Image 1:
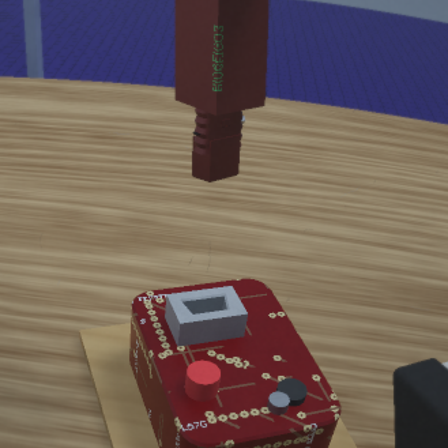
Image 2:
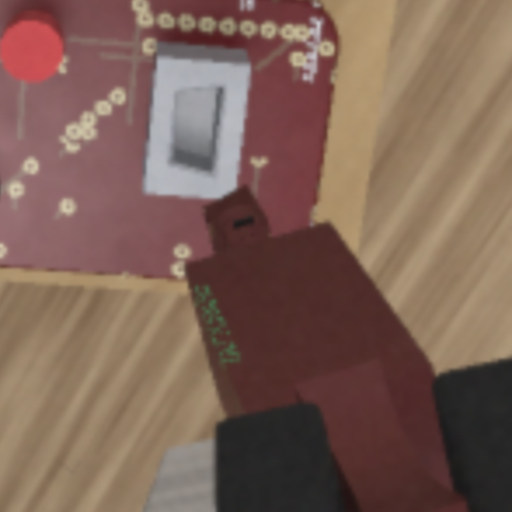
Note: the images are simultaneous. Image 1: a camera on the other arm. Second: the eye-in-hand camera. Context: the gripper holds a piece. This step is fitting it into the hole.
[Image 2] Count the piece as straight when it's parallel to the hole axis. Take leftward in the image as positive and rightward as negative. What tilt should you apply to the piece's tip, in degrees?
-6.5°
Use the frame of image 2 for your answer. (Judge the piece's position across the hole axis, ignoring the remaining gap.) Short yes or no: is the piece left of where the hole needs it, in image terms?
No
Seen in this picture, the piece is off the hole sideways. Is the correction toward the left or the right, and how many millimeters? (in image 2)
Toward the left, 2 mm
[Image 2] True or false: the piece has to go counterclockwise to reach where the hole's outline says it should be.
False.
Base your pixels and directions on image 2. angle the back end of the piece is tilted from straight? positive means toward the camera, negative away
-2.1°
